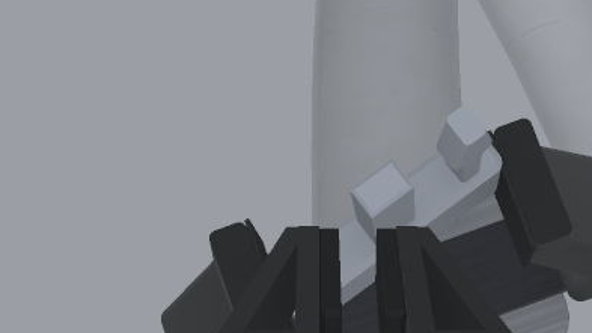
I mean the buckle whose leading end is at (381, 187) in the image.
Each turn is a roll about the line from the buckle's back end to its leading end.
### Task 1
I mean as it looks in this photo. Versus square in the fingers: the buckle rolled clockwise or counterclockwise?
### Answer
Counterclockwise

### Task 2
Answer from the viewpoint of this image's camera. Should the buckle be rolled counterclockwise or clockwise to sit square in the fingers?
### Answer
Clockwise

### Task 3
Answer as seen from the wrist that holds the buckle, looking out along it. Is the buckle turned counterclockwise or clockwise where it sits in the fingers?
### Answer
Clockwise

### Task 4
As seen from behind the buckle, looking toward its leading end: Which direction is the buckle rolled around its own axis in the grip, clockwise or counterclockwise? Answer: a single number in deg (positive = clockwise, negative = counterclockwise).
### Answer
17
